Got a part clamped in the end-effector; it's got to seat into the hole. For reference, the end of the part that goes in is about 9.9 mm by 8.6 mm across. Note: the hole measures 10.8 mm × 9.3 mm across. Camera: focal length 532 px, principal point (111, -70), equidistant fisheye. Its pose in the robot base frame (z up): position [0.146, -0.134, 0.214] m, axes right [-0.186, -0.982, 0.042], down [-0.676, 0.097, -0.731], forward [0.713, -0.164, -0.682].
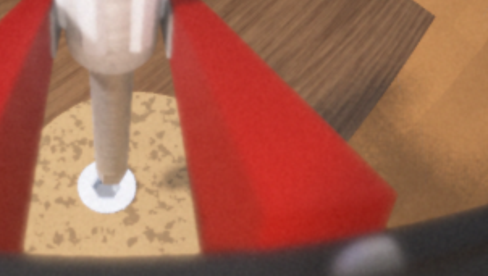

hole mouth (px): (107, 185)
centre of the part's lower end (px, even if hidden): (111, 173)
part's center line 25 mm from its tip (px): (111, 141)
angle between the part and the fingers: 61 degrees
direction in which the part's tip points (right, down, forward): [0.00, 0.74, 0.68]
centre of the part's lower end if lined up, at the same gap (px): (110, 156)
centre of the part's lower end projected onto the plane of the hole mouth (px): (108, 200)

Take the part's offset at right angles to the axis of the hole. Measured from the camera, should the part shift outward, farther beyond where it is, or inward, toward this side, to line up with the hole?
Outward

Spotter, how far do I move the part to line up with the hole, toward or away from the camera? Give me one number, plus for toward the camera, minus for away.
-6.0 mm

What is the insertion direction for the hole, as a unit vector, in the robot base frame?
[0.00, 0.00, -1.00]

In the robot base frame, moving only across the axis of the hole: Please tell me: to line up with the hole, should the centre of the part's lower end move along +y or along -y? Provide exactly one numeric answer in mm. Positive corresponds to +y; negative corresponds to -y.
-0.7

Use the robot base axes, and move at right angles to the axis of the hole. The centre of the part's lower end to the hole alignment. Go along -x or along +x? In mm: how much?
6.0 mm +x

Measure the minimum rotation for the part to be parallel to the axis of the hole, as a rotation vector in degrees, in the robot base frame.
[2, -1, 0]

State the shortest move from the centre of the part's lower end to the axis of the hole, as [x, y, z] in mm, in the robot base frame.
[6.0, -0.7, 0.0]

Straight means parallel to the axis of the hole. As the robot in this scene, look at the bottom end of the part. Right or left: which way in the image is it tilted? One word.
right

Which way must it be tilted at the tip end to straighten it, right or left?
left

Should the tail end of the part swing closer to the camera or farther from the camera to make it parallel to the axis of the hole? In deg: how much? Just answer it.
0 degrees
